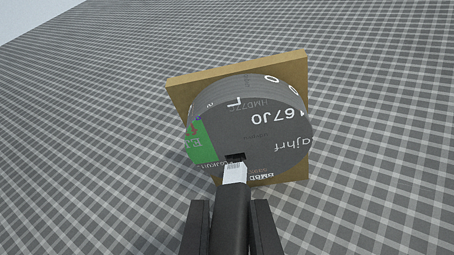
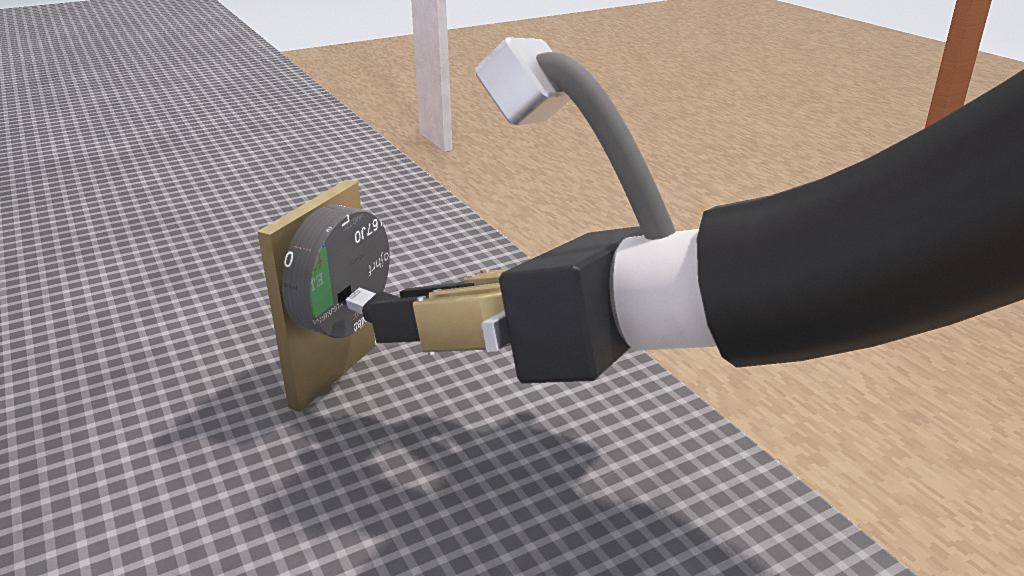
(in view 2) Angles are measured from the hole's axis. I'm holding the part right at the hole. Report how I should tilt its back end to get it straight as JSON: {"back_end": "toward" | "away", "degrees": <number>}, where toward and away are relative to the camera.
{"back_end": "away", "degrees": 5.8}
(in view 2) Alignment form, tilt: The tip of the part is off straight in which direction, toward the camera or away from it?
The tip is off straight by 5.8° away from the camera.
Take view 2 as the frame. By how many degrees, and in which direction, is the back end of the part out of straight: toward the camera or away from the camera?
5.8°, toward the camera
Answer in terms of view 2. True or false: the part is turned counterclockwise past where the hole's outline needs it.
True
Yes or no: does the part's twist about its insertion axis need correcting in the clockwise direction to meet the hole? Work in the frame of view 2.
Yes
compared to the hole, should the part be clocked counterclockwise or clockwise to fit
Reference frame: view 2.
clockwise
